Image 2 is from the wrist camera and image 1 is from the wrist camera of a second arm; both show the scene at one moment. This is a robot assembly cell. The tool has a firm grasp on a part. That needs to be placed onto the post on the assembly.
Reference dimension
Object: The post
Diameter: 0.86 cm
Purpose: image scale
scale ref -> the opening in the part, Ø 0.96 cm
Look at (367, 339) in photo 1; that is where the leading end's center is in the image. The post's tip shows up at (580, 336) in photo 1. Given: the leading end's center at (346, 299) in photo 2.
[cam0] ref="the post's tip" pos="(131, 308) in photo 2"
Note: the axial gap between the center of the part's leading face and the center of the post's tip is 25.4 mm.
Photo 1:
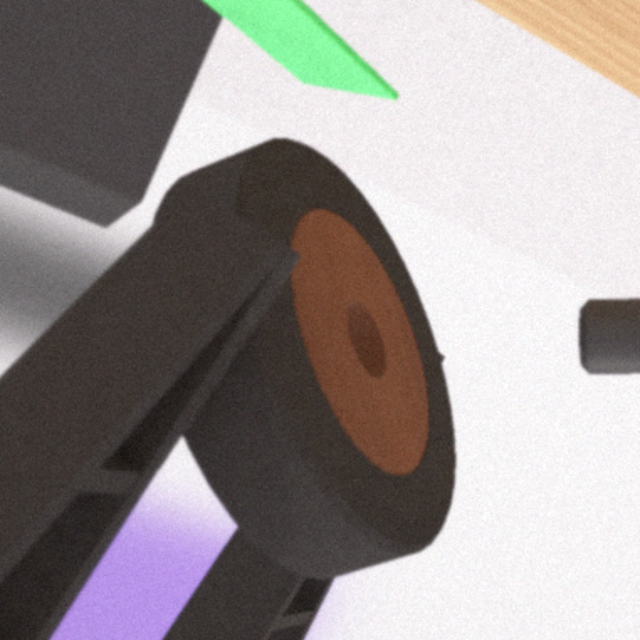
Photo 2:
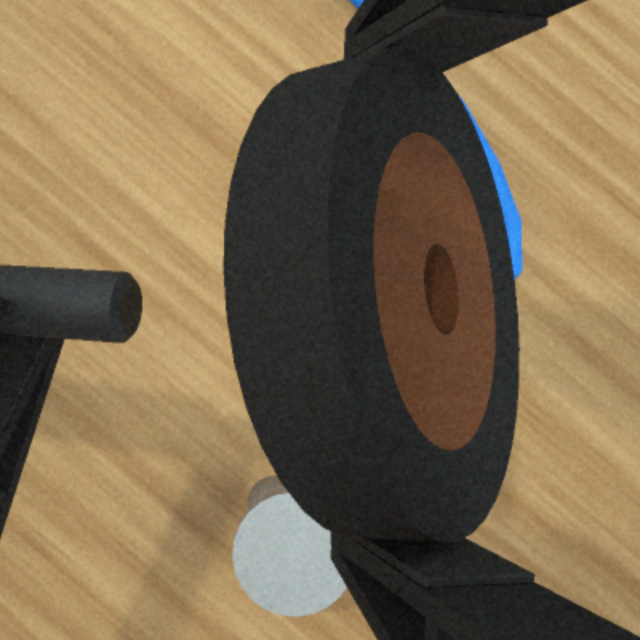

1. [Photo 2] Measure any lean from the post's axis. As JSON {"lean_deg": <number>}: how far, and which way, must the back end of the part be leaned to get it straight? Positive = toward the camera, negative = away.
{"lean_deg": -16}
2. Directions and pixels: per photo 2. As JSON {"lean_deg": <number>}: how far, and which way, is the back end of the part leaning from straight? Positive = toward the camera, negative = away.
{"lean_deg": 16}
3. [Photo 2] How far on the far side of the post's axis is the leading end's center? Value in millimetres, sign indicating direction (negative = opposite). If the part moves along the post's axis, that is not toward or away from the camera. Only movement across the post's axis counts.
0.5
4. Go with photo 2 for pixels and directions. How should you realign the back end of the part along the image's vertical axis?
Tilt it down
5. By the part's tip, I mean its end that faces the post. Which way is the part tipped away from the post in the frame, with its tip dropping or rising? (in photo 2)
dropping
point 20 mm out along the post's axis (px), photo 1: (406, 339)
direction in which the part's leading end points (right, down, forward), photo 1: [0.92, -0.32, -0.21]
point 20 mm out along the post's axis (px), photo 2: (296, 319)
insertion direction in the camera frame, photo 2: [-0.94, -0.05, 0.33]
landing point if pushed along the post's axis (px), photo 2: (134, 286)
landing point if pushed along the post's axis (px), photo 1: (582, 336)
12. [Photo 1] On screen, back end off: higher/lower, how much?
Lower, 17°
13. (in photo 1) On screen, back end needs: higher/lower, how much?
Higher, 17°
